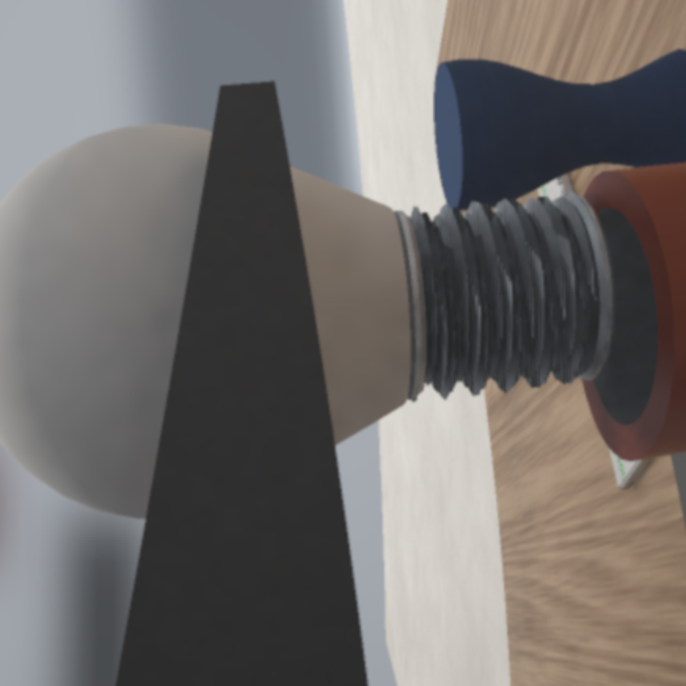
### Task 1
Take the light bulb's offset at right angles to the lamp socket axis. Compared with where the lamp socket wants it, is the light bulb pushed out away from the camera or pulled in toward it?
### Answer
Pushed out
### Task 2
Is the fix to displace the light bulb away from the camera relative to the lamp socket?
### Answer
No
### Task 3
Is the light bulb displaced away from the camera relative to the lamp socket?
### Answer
Yes
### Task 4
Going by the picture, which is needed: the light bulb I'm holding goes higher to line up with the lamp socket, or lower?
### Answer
lower
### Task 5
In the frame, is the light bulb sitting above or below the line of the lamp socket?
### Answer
Above
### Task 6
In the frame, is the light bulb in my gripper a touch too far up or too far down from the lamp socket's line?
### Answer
up
